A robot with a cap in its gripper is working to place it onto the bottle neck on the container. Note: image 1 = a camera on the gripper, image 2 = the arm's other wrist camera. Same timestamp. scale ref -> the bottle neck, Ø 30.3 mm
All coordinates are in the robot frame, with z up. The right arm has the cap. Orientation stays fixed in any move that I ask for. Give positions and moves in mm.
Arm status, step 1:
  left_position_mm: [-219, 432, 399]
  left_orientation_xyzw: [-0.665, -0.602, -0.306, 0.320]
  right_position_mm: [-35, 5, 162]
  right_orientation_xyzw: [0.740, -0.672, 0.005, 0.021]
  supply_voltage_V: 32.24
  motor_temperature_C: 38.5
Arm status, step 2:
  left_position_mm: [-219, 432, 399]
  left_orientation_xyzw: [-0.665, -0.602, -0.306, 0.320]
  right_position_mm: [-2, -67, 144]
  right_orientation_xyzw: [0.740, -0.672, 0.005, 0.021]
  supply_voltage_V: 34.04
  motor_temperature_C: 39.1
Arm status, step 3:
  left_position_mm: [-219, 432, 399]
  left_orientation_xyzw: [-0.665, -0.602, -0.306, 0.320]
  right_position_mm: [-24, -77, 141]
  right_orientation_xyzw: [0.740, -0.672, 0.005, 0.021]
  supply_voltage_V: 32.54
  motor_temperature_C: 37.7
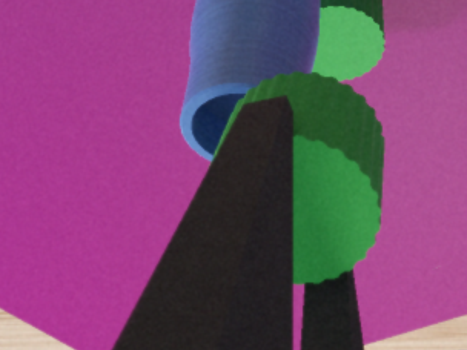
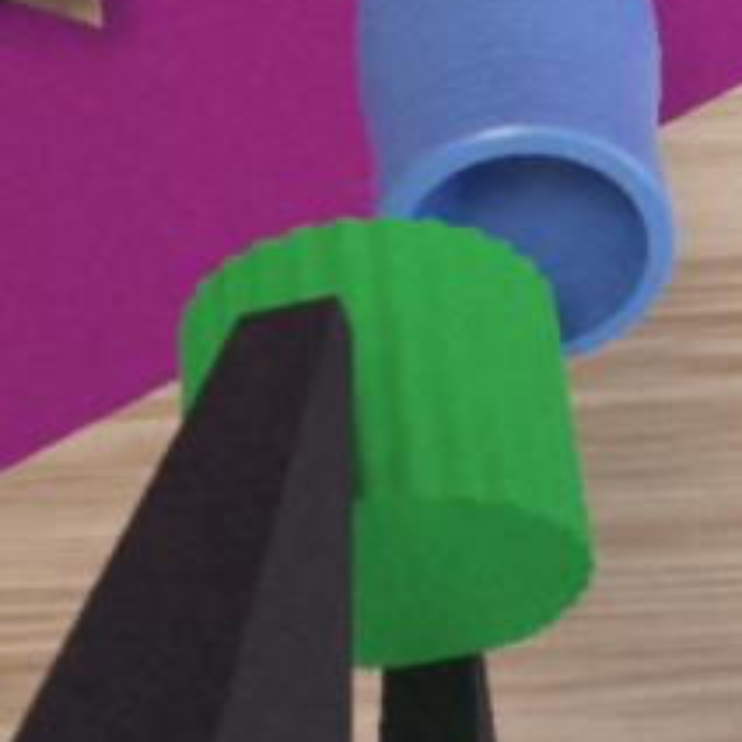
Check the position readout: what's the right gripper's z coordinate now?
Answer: 141
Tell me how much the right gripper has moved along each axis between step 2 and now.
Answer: [-22, -10, -3]
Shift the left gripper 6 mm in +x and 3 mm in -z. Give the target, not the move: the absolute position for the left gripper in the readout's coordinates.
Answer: [-213, 432, 396]
